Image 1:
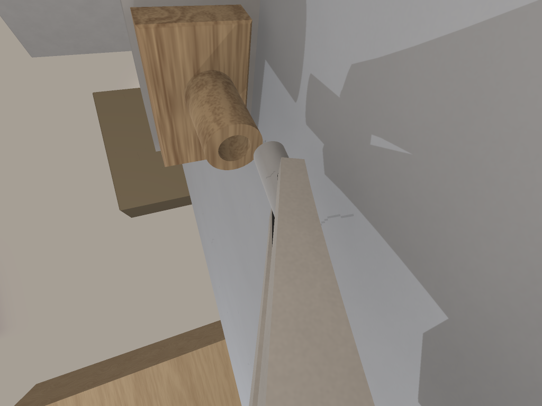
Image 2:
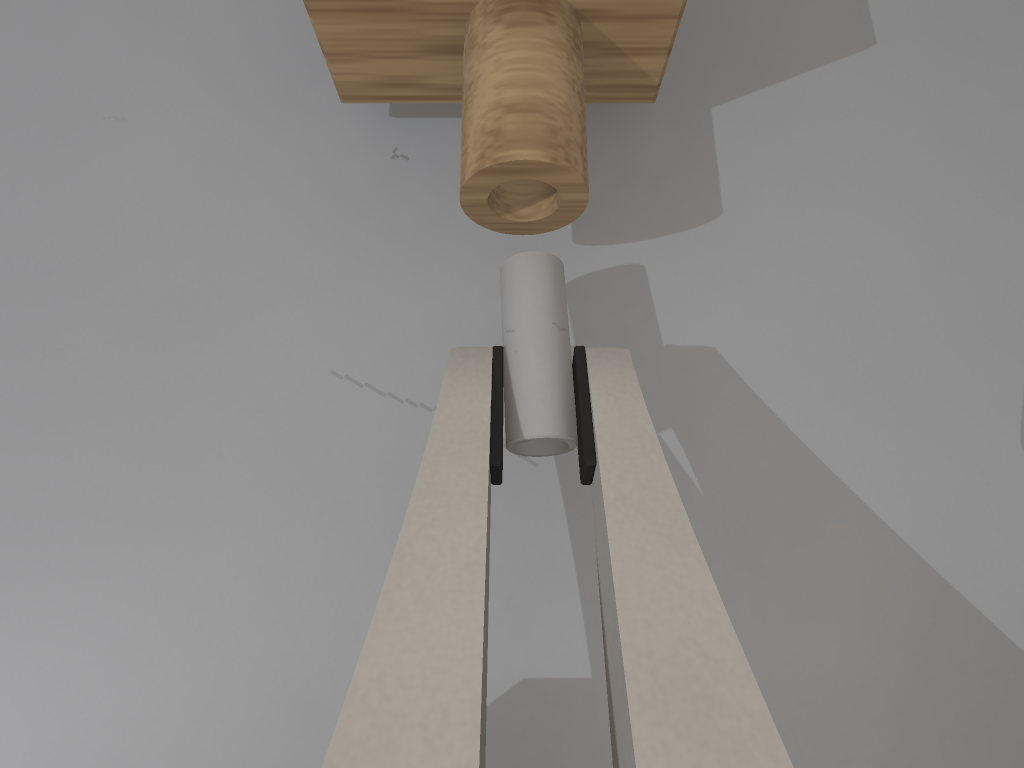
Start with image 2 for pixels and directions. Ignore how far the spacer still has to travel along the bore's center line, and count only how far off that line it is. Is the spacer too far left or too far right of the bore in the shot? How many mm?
Right, 1 mm
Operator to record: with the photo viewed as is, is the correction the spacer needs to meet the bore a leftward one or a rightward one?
Leftward
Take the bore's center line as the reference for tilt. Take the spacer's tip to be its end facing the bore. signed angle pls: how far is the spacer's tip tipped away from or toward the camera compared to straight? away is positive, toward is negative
+6°
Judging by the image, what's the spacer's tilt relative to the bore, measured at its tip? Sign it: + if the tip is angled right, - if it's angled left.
-2°
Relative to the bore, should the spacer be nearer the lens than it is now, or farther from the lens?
Nearer
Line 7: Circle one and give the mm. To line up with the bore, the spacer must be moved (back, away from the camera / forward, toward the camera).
Forward, toward the camera, 9 mm
